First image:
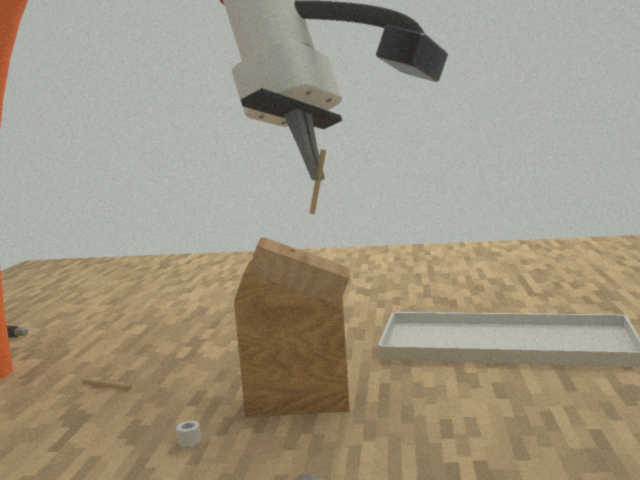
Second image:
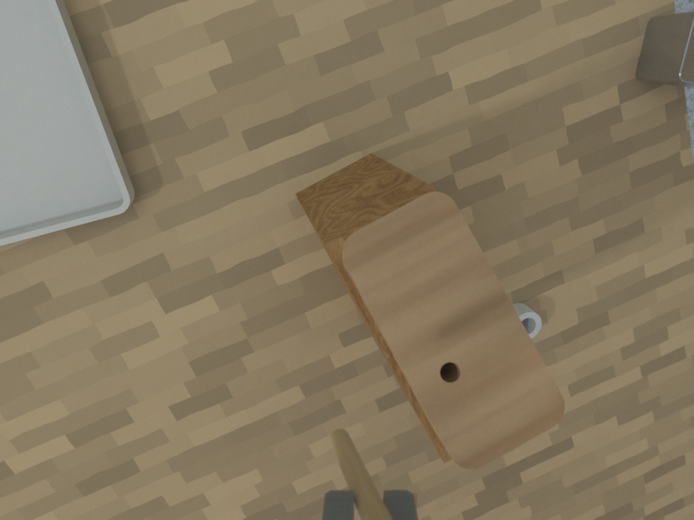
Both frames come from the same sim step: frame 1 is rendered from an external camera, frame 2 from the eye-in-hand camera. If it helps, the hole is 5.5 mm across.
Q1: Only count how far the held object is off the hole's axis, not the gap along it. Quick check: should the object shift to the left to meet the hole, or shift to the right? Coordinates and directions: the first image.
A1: It should shift to the left.
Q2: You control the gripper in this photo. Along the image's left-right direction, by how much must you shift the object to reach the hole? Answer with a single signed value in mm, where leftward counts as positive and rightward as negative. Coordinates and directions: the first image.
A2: +4 mm
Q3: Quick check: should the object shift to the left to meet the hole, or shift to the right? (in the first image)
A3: It should shift to the left.
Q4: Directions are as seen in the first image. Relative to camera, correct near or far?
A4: Near
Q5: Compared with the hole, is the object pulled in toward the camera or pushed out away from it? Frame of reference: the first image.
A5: Pushed out
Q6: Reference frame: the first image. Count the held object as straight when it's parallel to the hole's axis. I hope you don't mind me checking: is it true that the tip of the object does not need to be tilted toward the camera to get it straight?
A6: No
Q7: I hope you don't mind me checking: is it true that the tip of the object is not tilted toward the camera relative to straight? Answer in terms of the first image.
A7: Yes
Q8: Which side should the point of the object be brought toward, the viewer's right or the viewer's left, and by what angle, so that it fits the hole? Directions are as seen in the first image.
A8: The viewer's left, 10°
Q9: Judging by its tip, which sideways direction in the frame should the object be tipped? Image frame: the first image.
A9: Left
